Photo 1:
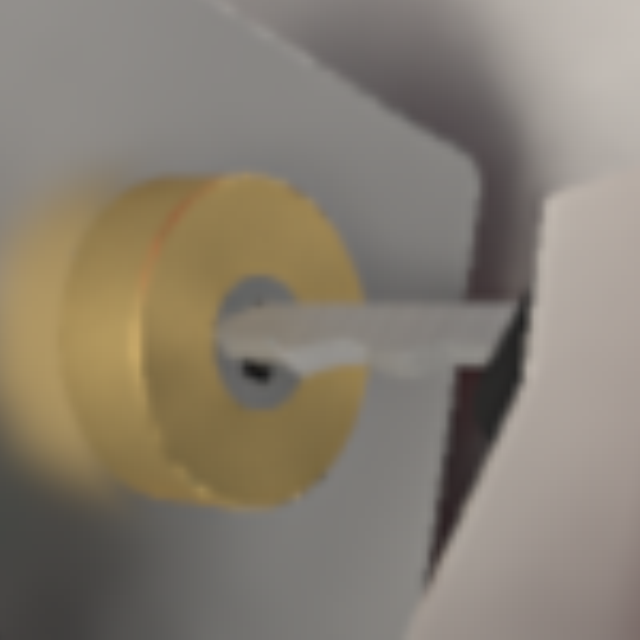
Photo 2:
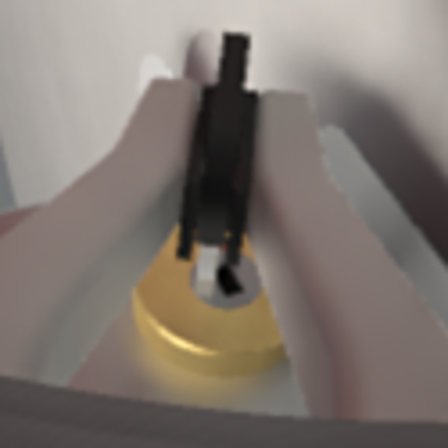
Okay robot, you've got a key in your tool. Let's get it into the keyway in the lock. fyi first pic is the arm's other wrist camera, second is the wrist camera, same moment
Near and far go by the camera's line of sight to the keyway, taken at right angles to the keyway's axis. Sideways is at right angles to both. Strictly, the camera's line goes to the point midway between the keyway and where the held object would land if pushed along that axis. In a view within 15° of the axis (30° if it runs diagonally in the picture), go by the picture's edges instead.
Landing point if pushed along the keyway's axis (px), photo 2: (203,292)
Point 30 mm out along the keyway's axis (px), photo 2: (243,174)
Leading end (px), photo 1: (226,338)
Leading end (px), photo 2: (203,291)
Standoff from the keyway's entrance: 0.2 mm
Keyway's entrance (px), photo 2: (226,279)
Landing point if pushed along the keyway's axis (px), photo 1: (224,338)
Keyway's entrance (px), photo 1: (261,342)
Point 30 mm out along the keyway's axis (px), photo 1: (577,344)
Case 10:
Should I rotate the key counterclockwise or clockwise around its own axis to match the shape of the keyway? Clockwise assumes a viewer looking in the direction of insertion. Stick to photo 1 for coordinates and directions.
Counterclockwise
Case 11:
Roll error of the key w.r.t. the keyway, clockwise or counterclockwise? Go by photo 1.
Clockwise
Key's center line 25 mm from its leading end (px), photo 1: (486,343)
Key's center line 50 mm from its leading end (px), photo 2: (229,96)
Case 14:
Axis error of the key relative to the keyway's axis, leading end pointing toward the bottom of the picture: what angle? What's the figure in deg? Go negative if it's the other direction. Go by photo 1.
0
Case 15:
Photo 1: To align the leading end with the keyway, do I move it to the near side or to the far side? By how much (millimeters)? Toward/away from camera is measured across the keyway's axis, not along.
Far side, 4.6 mm
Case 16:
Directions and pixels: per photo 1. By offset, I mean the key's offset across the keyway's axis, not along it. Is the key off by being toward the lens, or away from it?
Toward the lens, 4.6 mm.
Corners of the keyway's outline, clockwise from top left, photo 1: (255,299), (282,311), (268,385), (240,374)
